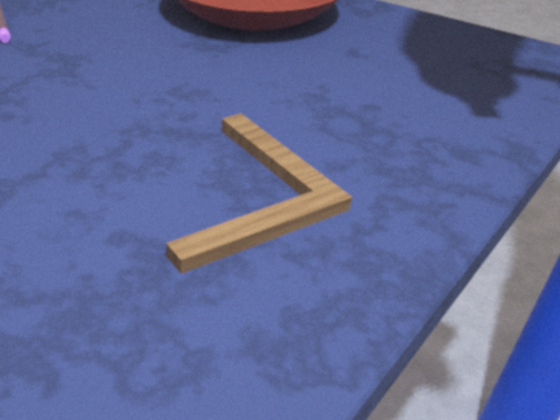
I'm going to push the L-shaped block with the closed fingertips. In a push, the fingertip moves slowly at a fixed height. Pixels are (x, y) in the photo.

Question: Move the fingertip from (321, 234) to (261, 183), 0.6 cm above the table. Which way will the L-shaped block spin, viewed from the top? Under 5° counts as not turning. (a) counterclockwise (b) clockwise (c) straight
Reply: c
